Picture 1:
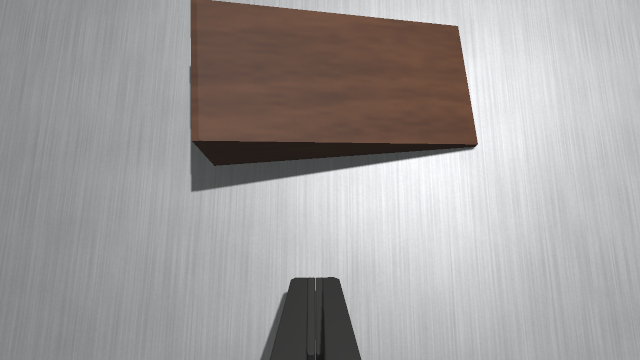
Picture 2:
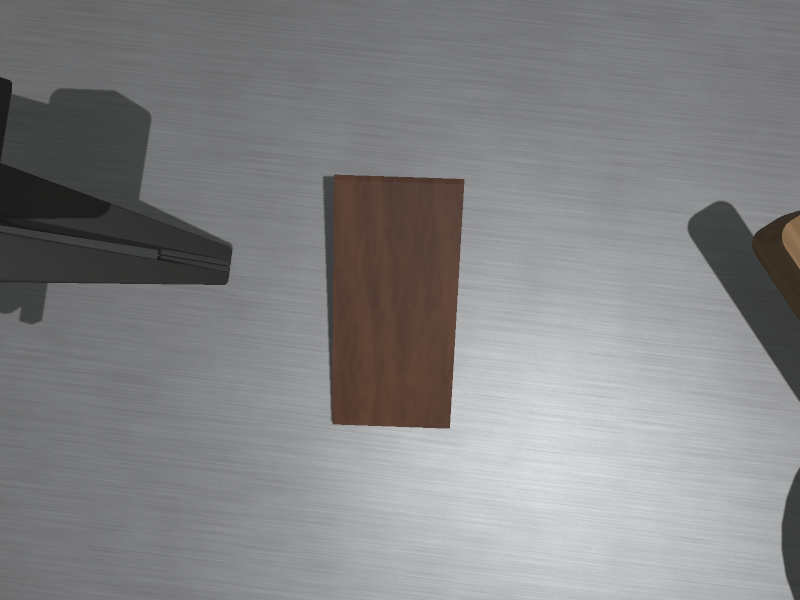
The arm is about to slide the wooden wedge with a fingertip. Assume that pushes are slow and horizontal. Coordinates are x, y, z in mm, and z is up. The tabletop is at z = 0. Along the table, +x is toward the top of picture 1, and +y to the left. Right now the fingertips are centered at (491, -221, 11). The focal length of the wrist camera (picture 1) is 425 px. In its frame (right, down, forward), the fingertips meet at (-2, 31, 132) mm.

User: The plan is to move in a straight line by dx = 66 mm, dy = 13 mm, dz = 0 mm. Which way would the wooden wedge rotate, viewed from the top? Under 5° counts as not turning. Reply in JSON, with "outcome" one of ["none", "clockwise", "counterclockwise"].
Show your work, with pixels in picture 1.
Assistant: The push goes from (315, 281) to (279, 84).
In picture 1, it goes mostly up.
The center of mass is at (305, 86).
The push's line passes left of the center of mass.
Pushing up, left of the center of mass, turns it clockwise.
Answer: {"outcome": "clockwise"}

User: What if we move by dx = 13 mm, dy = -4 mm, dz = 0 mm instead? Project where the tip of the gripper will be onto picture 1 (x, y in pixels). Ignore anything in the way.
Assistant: (328, 238)

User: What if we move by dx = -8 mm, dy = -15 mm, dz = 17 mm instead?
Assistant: (369, 312)
